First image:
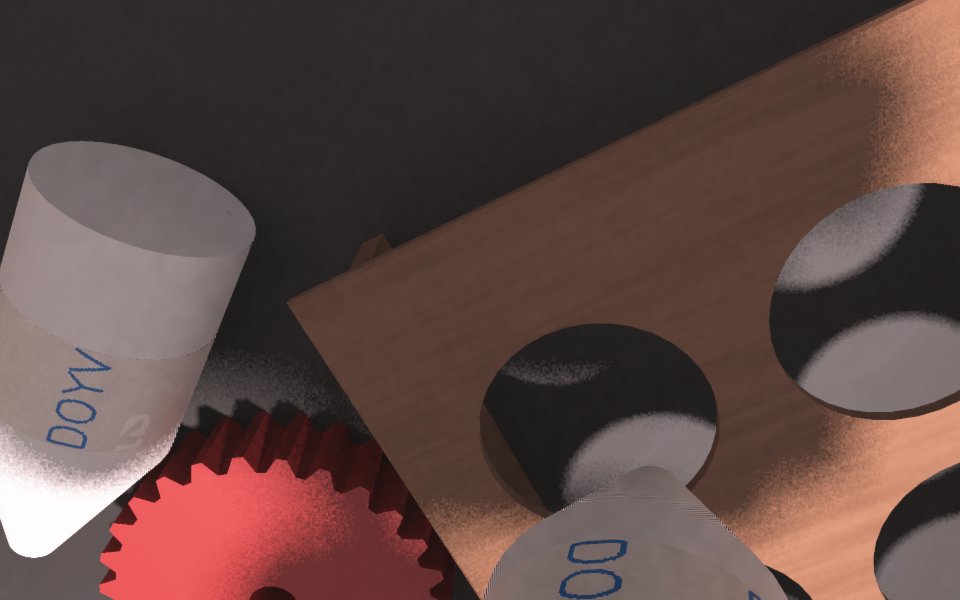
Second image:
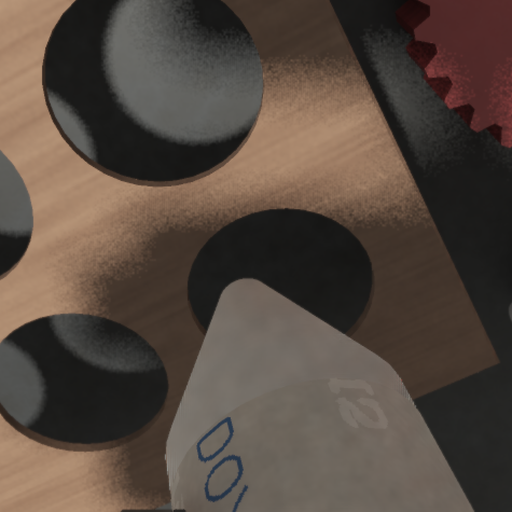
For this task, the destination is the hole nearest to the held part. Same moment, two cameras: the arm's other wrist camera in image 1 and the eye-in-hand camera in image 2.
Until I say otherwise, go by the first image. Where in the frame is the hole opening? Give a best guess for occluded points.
(598, 431)
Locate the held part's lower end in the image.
(651, 492)
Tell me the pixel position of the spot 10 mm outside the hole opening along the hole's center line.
(604, 488)
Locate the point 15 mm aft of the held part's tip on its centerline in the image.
(641, 584)
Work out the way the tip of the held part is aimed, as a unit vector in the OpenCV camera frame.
[0.23, -0.32, 0.92]
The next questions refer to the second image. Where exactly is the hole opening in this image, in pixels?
(281, 291)
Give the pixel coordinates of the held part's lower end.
(244, 298)
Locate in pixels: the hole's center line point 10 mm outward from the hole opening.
(287, 338)
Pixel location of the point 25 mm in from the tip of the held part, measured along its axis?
(299, 463)
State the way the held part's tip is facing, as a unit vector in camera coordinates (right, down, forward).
[-0.23, -0.50, 0.83]
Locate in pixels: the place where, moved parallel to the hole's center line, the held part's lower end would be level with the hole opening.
(242, 272)
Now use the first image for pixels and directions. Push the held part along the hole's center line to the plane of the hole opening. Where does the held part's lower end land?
(644, 459)
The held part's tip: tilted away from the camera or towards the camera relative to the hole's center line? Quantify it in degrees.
Away, 6°
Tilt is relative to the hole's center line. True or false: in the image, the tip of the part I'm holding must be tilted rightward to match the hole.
False
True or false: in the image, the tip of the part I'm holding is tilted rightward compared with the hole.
True
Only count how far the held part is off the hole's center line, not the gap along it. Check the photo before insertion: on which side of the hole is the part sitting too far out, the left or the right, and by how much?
The right, 4 mm
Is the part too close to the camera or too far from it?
Too far
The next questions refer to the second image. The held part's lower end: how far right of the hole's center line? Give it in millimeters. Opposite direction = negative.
-5
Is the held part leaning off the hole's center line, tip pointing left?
Yes
